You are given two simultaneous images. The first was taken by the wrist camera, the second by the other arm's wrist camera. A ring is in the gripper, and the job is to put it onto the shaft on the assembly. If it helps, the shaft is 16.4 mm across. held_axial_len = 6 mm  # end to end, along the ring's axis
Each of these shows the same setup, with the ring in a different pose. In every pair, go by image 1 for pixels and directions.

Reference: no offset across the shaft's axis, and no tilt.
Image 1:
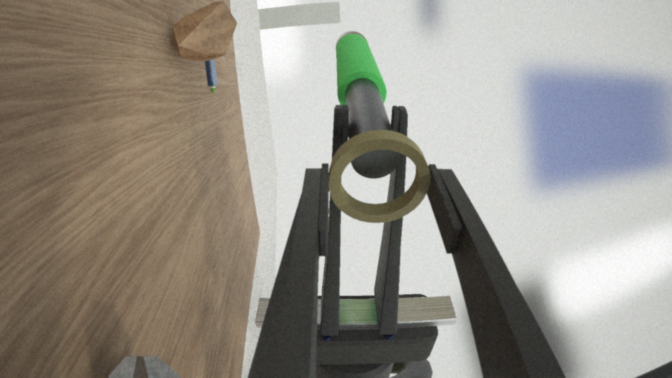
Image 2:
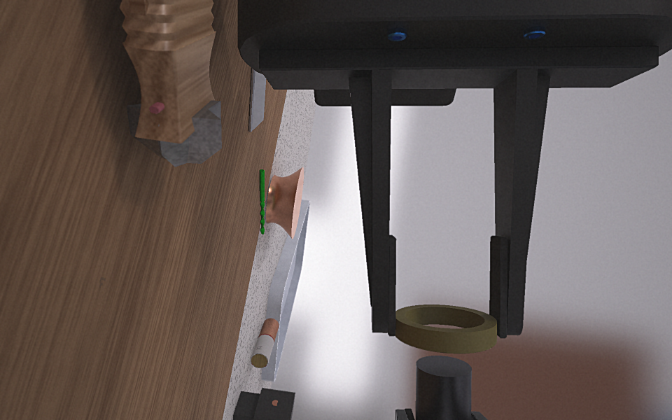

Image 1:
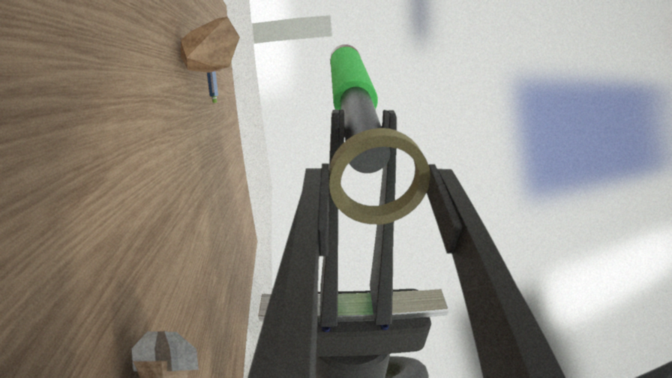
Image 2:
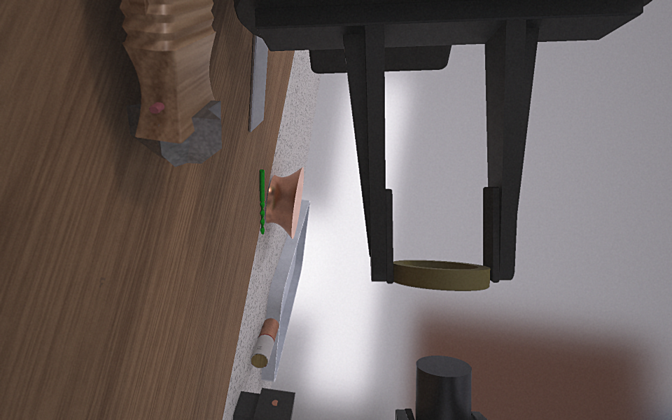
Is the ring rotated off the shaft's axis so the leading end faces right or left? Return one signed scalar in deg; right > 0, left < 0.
-2

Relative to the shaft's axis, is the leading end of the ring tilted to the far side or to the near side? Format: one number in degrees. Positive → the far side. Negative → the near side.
2

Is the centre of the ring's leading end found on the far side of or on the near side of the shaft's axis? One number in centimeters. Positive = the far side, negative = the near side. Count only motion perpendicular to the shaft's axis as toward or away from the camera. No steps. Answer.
-0.62
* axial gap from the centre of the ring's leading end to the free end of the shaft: 2.40 cm

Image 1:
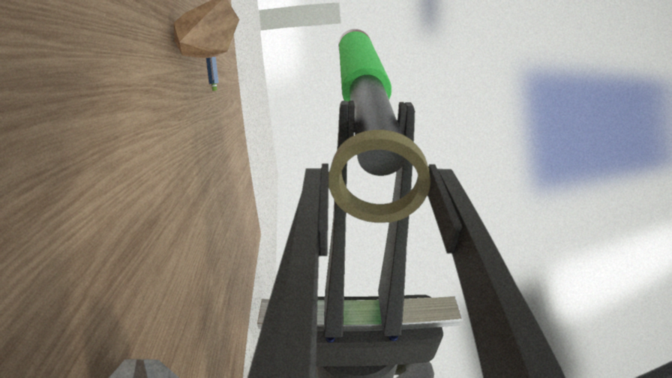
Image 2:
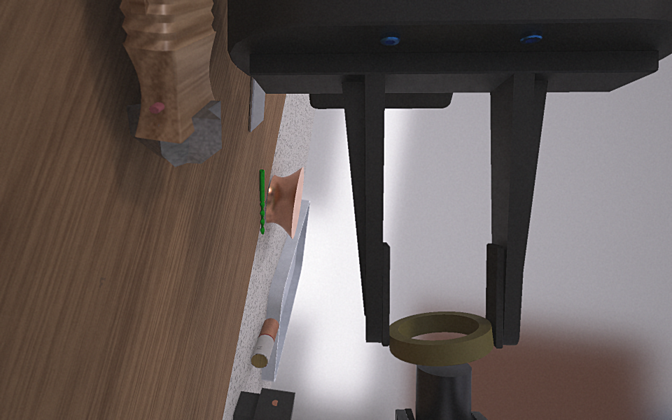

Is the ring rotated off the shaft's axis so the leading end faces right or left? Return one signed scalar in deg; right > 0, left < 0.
7

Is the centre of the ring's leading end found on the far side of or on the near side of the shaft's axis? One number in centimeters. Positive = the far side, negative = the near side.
0.21
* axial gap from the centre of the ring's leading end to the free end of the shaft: 0.70 cm
